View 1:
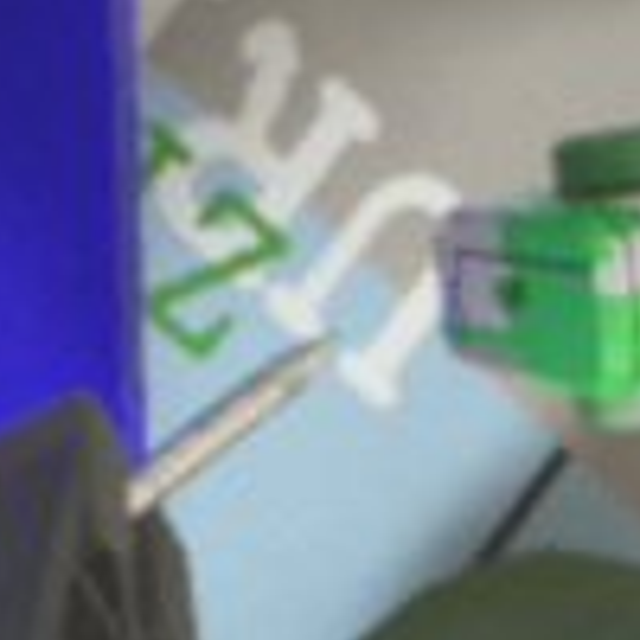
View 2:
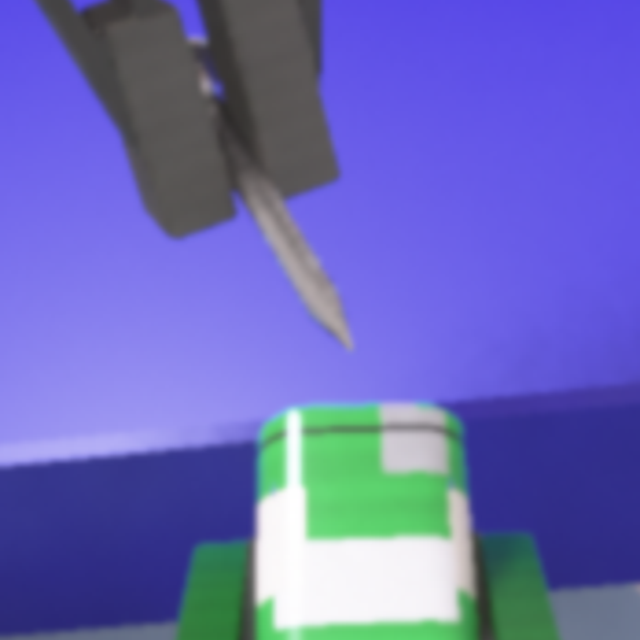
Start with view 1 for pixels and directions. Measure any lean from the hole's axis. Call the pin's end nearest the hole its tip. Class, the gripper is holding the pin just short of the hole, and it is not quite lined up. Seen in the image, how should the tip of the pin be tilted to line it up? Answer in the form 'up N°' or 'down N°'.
down 23°
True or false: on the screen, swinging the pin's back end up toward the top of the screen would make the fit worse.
False
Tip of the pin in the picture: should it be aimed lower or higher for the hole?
lower
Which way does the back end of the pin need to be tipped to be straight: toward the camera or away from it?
The back end needs to be tipped toward the camera.
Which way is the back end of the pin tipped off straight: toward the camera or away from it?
The back end is tipped away from the camera.
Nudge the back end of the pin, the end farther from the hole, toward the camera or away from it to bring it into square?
Toward the camera
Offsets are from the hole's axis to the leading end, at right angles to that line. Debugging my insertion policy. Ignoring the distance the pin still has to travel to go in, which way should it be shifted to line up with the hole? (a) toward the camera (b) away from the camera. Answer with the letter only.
a
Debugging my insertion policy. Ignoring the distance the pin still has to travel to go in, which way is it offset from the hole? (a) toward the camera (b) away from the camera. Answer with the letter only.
b
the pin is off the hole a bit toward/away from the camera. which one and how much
away, 4.6 mm
